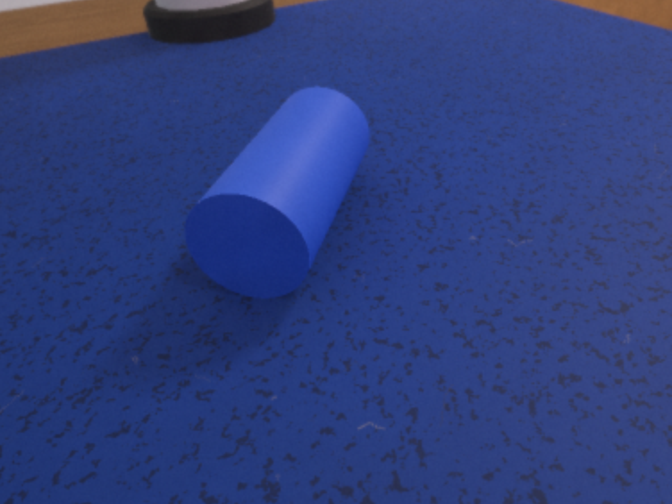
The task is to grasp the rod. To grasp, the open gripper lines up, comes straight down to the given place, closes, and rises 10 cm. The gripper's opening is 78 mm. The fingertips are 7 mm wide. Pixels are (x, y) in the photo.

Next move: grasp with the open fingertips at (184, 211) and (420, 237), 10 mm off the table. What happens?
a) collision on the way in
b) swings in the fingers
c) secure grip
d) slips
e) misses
c
